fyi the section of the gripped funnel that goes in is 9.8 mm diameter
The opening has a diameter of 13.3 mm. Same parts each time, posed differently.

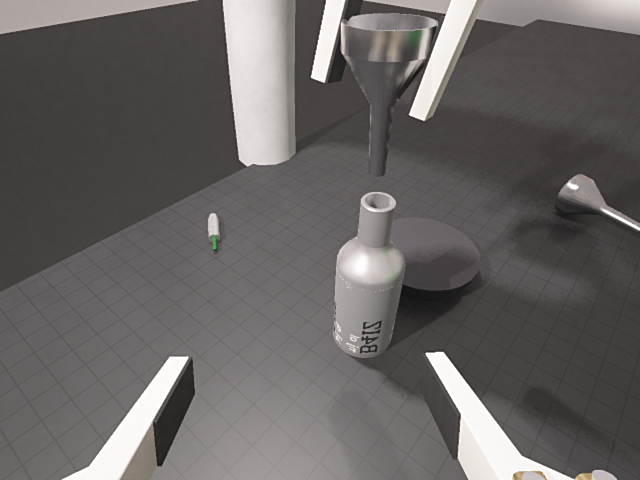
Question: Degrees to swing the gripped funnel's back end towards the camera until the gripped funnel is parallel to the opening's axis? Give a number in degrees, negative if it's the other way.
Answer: +2
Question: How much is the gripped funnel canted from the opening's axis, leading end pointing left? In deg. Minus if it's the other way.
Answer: -2
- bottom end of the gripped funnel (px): (376,172)
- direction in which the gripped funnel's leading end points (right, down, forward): [0.01, 0.80, 0.61]

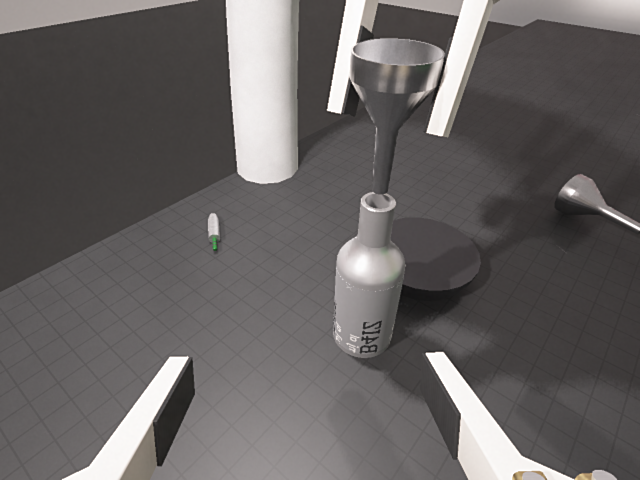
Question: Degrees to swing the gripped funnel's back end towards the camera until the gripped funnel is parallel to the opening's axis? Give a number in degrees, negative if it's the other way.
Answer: 0
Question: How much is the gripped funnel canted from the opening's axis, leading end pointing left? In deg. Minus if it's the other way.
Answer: 0
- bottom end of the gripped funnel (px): (379,190)
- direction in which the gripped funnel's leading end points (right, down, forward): [-0.01, 0.77, 0.64]

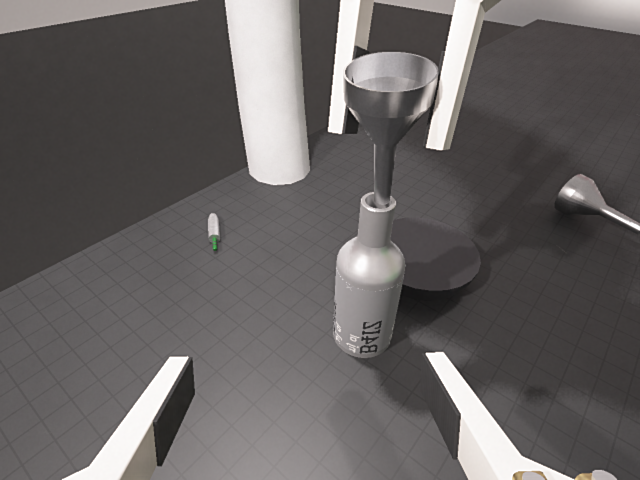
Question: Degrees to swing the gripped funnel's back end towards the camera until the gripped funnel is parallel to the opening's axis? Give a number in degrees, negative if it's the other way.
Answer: -6
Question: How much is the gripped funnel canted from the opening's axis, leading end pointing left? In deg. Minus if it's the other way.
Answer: -3
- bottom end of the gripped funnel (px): (381,199)
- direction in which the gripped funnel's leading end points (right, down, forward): [0.06, 0.70, 0.71]

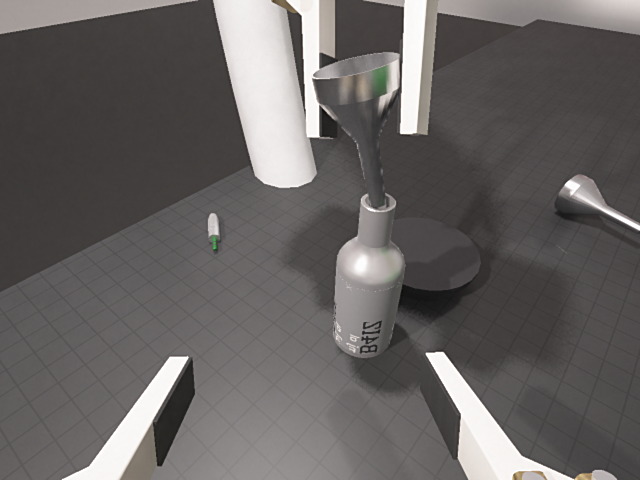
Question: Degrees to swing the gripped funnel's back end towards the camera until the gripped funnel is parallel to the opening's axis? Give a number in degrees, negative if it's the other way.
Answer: +5
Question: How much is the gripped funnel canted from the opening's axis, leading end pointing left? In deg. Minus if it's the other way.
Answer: -15
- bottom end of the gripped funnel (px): (378,203)
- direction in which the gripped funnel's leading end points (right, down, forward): [0.22, 0.82, 0.52]
